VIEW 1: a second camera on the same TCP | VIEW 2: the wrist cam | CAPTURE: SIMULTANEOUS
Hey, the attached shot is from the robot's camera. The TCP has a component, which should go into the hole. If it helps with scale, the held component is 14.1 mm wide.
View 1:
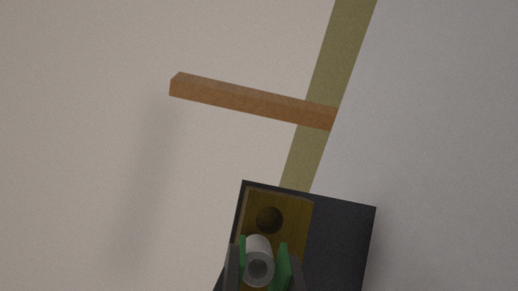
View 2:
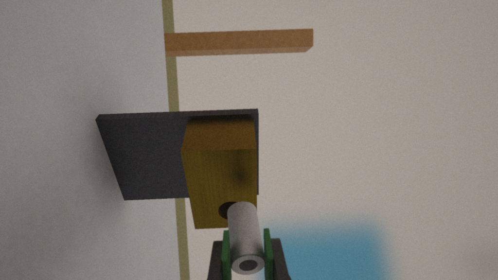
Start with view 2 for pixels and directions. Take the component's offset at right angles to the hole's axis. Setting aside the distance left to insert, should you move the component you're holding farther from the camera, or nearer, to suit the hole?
Farther
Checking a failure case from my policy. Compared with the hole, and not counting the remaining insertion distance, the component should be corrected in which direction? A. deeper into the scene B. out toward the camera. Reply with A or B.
A
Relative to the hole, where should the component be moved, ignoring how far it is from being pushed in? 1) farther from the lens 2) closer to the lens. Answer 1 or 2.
1
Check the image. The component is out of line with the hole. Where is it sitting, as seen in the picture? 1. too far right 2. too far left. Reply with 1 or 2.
1
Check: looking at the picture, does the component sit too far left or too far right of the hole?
Too far right
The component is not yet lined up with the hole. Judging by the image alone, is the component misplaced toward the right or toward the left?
Toward the right
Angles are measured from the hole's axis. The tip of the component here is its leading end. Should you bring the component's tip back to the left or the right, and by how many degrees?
The right, 4°
